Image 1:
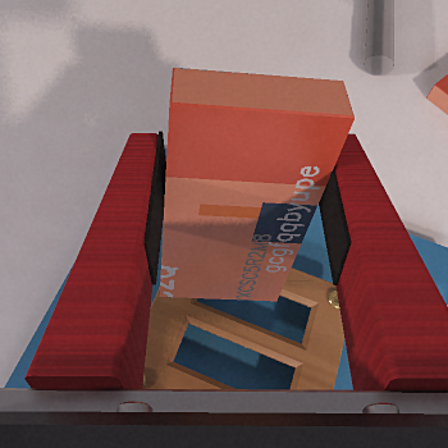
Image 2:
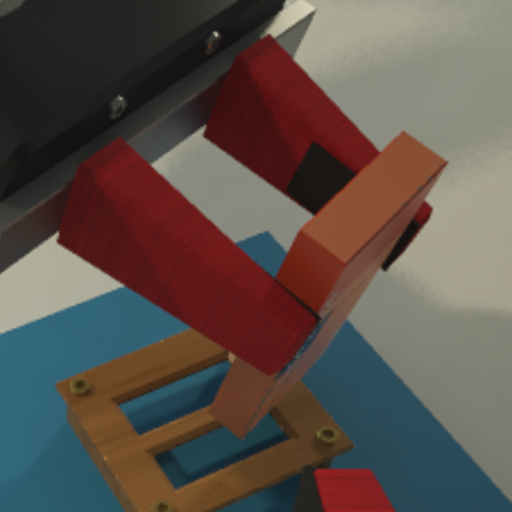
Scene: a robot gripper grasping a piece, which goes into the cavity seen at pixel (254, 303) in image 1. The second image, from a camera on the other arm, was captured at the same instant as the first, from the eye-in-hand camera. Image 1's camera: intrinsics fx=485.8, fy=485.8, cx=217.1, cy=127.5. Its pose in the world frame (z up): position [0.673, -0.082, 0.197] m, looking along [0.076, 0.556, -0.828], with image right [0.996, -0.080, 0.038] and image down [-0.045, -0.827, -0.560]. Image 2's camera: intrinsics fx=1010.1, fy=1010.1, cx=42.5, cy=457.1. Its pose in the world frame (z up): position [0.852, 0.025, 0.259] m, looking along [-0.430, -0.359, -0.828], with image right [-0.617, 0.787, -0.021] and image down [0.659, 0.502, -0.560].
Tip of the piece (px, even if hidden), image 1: (218, 282)
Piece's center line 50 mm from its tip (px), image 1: (240, 185)
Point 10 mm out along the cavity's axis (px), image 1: (257, 295)
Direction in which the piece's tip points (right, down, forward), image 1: [-0.11, 0.70, 0.70]
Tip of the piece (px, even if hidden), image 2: (265, 384)
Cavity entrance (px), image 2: (222, 444)
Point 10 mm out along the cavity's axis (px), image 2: (227, 423)
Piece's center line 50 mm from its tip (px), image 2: (325, 281)
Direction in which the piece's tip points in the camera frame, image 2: [-0.07, 0.40, 0.91]
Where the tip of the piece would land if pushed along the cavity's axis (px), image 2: (256, 420)
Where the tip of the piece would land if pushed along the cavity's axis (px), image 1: (216, 296)

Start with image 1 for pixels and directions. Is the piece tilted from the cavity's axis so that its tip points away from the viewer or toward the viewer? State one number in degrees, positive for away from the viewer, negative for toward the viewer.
-12

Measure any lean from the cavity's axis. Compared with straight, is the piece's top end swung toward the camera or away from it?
The top end is swung away from the camera.

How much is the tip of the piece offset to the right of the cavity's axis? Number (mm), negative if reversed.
-13.3

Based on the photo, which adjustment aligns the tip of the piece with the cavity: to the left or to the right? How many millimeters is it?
Right, 13.3 mm

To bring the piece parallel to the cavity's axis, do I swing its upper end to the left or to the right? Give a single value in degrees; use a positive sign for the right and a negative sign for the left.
-1

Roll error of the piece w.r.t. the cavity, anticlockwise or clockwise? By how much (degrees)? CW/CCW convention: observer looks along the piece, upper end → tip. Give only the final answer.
Anticlockwise, 21°

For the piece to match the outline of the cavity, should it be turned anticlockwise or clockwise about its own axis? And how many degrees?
Clockwise, 21°

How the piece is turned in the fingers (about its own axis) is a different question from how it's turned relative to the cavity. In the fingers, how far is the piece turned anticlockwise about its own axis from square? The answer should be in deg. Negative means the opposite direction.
1

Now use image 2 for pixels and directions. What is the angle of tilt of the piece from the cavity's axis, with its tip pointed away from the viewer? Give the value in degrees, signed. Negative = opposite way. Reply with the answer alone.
8

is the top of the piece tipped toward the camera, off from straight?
yes

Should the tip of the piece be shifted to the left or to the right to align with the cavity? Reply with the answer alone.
Left

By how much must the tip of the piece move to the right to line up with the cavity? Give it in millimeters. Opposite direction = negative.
-7.6
